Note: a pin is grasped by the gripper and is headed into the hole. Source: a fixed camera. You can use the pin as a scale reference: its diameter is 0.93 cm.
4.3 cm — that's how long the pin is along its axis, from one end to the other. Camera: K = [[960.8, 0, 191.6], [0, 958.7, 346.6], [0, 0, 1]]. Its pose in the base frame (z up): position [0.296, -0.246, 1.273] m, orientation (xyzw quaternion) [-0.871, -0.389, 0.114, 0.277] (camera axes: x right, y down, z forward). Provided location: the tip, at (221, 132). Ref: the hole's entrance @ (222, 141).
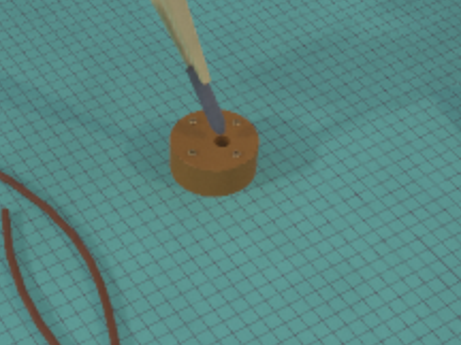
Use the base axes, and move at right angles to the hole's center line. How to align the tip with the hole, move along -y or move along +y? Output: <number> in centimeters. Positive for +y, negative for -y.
0.06
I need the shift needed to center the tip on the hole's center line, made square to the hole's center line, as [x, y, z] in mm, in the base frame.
[0.3, 0.6, 0.0]
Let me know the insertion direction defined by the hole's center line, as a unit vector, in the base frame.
[0.00, 0.00, -1.00]
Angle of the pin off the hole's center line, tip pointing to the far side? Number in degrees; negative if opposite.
-16
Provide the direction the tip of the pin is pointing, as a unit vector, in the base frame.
[0.46, 0.12, -0.88]
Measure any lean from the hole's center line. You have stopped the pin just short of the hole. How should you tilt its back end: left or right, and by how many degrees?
Right, 24°
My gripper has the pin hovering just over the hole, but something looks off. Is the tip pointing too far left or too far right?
Too far right.
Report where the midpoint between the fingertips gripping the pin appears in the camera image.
(201, 79)
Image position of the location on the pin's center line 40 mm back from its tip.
(195, 71)
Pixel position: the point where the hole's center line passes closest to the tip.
(222, 132)
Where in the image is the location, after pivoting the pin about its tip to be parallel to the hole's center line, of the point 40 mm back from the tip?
(224, 77)
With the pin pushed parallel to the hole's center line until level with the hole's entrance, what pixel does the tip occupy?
(221, 141)
